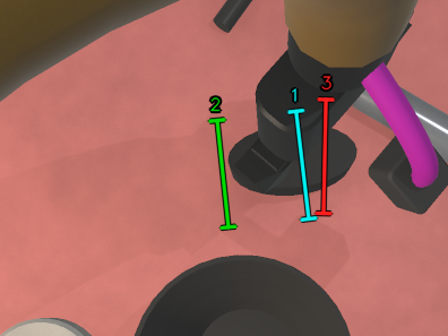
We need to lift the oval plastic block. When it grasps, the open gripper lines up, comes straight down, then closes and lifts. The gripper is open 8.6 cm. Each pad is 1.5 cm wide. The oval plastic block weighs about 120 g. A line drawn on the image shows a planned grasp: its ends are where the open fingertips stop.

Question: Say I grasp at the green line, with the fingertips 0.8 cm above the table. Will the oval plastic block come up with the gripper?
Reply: No.
